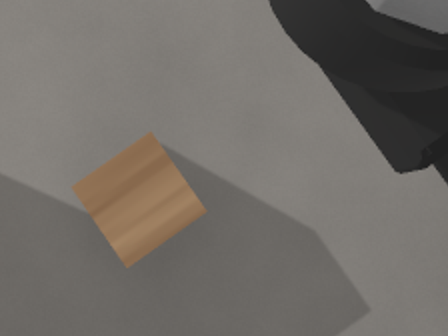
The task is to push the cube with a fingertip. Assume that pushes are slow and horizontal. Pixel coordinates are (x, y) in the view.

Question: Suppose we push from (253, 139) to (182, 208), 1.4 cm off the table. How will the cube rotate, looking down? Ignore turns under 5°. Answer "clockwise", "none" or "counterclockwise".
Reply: clockwise
